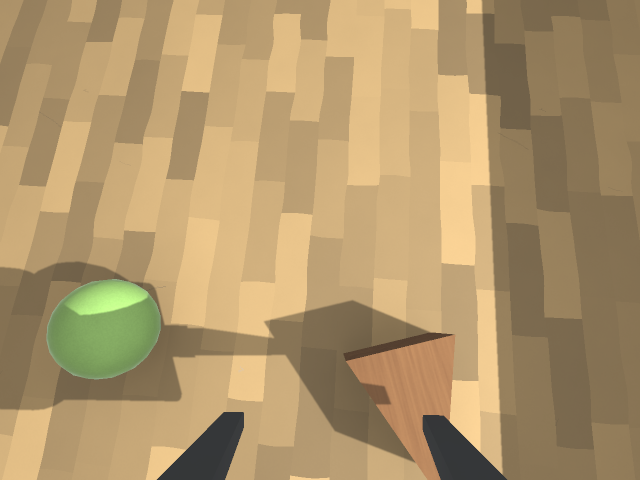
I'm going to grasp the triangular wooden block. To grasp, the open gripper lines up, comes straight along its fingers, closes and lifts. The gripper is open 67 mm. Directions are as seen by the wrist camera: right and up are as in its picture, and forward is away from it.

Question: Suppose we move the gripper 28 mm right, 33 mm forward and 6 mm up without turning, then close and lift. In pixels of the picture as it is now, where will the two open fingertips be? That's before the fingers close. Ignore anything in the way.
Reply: [317, 370] and [460, 371]

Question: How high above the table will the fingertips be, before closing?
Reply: 22 mm

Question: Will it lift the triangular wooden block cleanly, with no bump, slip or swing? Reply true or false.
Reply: true
